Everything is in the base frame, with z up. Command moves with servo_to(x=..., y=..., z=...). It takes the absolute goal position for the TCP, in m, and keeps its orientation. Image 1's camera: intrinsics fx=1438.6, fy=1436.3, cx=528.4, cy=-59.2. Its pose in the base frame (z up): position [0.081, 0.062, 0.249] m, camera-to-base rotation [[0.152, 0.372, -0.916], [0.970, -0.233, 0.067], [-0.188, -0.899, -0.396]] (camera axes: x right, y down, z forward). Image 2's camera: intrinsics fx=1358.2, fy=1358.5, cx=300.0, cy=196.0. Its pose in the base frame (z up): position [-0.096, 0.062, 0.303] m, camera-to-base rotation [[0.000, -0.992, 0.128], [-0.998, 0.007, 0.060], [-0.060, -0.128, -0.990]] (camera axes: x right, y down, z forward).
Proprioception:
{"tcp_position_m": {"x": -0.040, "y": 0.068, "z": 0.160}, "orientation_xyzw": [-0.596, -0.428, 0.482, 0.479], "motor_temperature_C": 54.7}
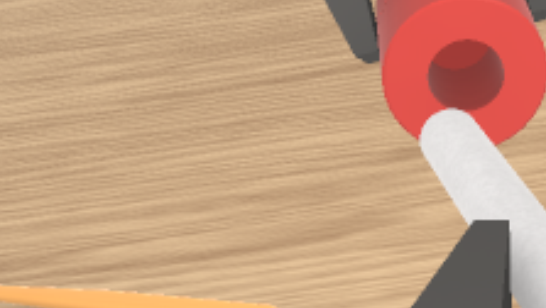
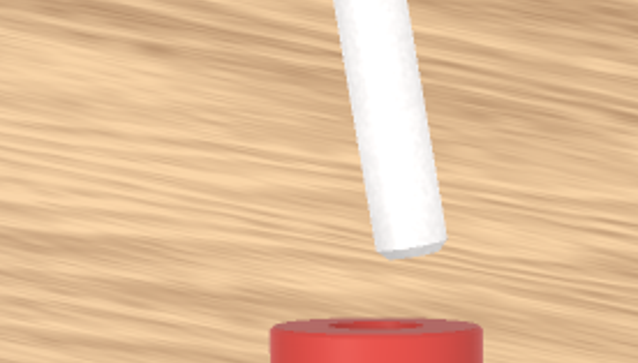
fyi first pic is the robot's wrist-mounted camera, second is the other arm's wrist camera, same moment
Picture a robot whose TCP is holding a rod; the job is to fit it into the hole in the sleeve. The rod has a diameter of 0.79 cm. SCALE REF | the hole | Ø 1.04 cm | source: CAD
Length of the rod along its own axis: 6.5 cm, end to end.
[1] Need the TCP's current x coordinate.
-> -0.040
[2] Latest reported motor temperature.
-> 54.7 C
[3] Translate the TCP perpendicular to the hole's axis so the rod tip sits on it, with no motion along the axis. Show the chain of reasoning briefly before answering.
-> Now at {"x": -0.040, "y": 0.068, "z": 0.160}
Move by {"x": -0.001, "y": 0.004, "z": 0.005}
x: -0.040 - 0.001 = -0.041
y: 0.068 + 0.004 = 0.072
z: 0.160 + 0.005 = 0.165
Answer: servo_to(x=-0.041, y=0.072, z=0.165)
